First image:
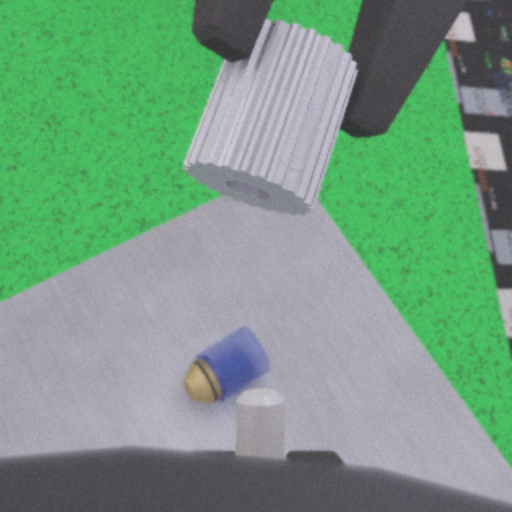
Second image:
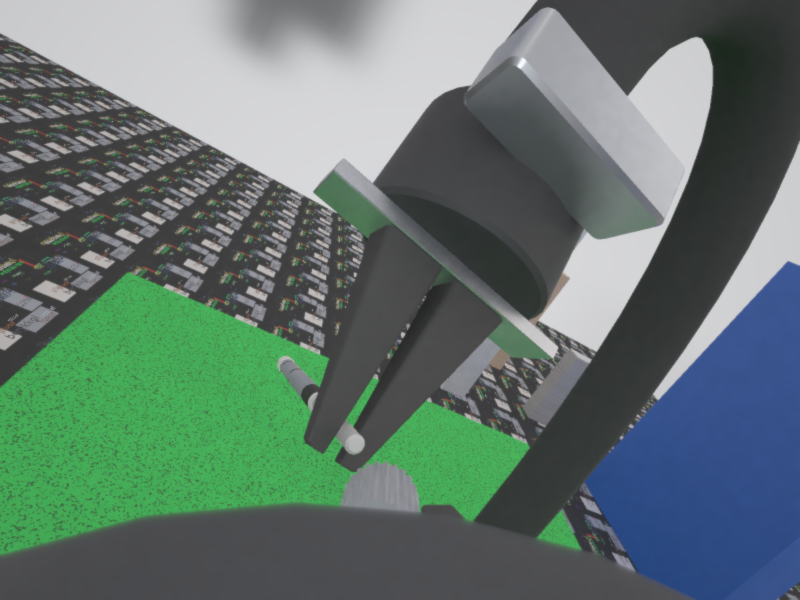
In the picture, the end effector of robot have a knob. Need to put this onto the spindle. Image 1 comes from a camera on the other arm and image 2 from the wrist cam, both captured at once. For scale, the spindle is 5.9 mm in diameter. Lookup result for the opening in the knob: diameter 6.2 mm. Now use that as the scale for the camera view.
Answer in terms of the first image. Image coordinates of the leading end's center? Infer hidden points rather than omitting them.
(247,189)
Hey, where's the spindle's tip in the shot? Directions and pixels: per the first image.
(260,392)
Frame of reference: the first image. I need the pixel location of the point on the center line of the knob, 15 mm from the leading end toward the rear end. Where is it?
(283,90)
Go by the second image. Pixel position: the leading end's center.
(380,498)
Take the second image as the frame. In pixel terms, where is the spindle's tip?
(355,445)
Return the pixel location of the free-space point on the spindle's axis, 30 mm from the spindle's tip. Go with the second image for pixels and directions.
(392,487)
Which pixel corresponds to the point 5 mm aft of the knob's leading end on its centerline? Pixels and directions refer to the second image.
(379,508)
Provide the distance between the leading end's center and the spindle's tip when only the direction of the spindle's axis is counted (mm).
25 mm
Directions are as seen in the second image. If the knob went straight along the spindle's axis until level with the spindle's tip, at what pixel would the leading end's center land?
(352,462)
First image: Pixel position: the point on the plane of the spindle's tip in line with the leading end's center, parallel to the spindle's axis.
(245,384)
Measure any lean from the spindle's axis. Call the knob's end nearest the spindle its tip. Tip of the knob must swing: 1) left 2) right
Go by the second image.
1
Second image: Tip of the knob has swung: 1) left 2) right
2
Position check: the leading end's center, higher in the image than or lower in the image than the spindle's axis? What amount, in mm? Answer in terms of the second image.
Lower, 5 mm
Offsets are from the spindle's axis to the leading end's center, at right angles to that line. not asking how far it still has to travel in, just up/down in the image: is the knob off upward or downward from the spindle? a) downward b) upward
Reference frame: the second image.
a
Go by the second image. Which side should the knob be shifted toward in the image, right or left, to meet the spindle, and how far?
Right, 1 mm
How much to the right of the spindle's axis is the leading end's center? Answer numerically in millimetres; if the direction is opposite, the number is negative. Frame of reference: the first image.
-2
